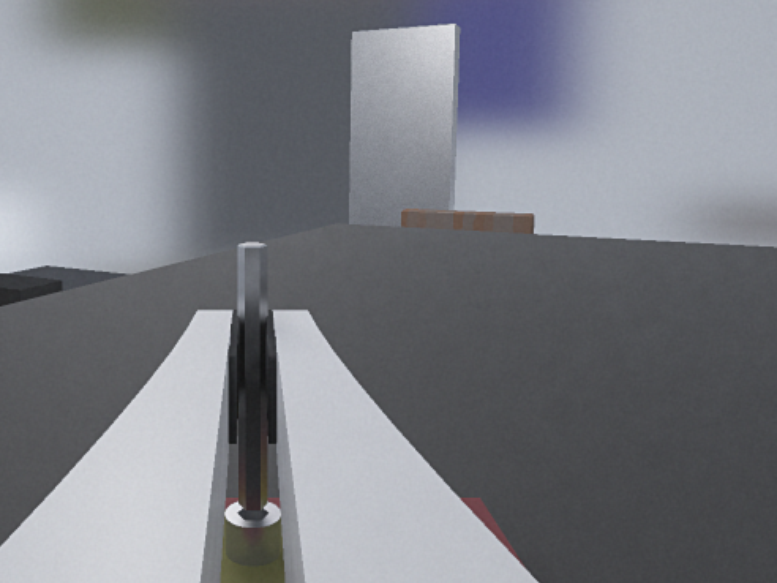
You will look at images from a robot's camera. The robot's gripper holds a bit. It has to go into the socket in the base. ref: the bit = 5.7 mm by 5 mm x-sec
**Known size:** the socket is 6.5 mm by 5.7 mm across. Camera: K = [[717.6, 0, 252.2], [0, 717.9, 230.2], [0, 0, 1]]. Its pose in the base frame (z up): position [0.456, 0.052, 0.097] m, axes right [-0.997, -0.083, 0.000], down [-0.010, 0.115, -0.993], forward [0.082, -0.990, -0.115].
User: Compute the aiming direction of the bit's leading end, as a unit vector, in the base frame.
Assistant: [0.00, 0.00, -1.00]

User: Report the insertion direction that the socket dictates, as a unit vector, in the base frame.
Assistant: [0.00, 0.00, -1.00]

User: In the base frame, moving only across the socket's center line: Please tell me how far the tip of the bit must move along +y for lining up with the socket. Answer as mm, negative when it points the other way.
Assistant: 0
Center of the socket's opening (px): (253, 513)
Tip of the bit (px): (253, 505)
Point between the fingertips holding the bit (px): (252, 344)
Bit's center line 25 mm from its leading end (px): (252, 383)
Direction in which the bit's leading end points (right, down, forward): [0.00, 0.99, 0.12]
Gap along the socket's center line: 2 mm
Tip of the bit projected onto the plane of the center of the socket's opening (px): (253, 513)
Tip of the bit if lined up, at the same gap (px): (253, 505)
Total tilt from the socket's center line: 0°
